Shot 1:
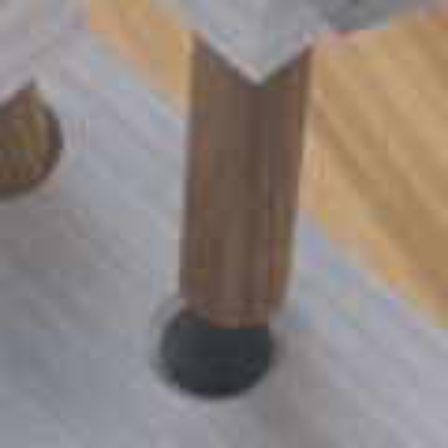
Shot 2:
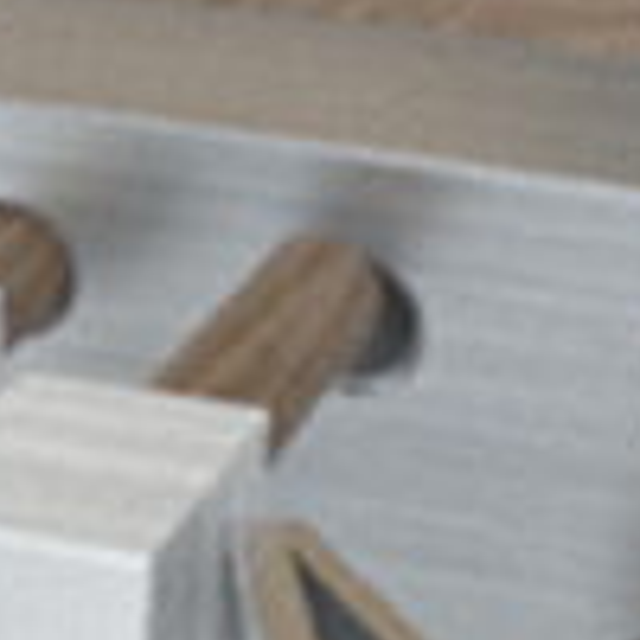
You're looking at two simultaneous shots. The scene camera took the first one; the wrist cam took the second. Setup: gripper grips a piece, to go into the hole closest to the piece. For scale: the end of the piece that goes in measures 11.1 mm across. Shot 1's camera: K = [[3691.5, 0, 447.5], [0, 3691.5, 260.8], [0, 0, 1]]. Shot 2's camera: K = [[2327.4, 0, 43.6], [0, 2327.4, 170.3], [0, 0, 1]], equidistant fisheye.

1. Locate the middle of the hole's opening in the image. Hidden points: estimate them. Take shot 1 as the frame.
x=215, y=340
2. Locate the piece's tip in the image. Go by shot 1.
x=233, y=279
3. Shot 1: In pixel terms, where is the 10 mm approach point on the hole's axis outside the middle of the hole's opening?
x=208, y=291
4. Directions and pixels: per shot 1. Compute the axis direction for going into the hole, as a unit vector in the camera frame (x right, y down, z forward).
[0.02, 0.50, 0.86]
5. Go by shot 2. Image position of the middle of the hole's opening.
x=350, y=326
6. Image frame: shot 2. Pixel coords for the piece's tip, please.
x=318, y=295
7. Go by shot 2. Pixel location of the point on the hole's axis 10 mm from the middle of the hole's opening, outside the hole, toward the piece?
x=318, y=375
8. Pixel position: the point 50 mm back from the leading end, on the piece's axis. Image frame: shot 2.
x=135, y=512
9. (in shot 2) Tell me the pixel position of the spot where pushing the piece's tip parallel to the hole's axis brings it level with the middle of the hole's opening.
x=332, y=275
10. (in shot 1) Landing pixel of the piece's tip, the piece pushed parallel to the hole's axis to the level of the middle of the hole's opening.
x=236, y=300
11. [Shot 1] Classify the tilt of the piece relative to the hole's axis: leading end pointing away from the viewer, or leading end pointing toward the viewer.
Toward
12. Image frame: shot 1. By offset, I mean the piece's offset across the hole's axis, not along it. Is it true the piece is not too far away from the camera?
No
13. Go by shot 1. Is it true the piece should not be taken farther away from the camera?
Yes
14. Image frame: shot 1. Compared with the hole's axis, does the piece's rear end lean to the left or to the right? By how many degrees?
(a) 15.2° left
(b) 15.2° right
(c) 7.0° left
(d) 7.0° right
d
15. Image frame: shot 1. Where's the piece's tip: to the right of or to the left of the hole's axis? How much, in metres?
Right, 0.003 m
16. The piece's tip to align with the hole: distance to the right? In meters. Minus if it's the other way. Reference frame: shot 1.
-0.003
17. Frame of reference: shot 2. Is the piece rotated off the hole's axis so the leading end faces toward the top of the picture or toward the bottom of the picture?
Down
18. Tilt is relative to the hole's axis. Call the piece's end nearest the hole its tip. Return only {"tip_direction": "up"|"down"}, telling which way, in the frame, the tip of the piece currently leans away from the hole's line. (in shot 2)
{"tip_direction": "down"}
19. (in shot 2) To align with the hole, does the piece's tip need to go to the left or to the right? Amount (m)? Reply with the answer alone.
Right, 0.002 m
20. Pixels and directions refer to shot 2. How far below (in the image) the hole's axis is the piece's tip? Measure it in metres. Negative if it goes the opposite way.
-0.005
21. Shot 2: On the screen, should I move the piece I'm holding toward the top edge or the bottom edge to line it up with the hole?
bottom
